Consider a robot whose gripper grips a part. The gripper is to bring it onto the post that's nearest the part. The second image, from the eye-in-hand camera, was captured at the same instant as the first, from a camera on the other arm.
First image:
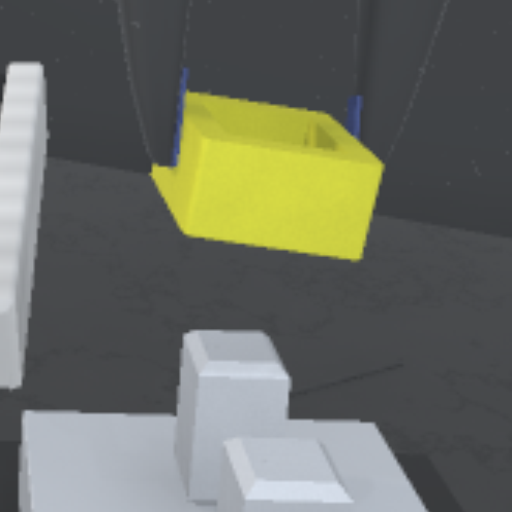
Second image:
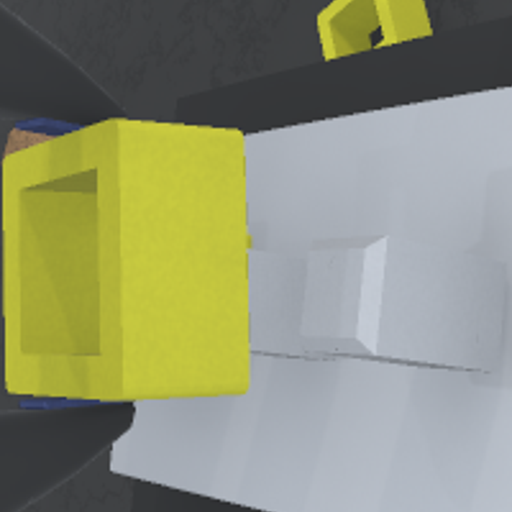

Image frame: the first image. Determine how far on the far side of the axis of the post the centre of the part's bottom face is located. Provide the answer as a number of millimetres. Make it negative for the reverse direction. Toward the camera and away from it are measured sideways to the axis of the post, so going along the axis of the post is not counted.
0

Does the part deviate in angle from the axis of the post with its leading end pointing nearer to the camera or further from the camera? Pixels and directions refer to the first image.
Nearer

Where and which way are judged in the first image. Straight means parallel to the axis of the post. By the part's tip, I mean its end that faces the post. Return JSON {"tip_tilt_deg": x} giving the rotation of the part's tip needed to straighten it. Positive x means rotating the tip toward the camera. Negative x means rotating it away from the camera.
{"tip_tilt_deg": -2}

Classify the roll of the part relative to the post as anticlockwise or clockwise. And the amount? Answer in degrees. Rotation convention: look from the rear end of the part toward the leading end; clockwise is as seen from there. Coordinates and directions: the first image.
2° anticlockwise
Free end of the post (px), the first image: [236, 346]
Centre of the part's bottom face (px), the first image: [249, 215]
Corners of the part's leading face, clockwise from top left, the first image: [149, 174], [307, 197], [363, 262], [183, 235]
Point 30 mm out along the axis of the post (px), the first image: [250, 190]
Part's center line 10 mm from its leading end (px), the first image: [261, 162]
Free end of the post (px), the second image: [332, 293]
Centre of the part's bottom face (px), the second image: [177, 268]
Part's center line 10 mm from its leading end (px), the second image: [108, 267]
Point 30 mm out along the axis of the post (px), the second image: [146, 261]
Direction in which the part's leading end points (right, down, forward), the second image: [0.87, -0.02, 0.50]
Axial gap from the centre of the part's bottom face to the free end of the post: 25 mm
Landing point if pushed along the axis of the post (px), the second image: [331, 295]
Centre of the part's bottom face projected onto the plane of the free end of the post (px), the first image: [237, 346]
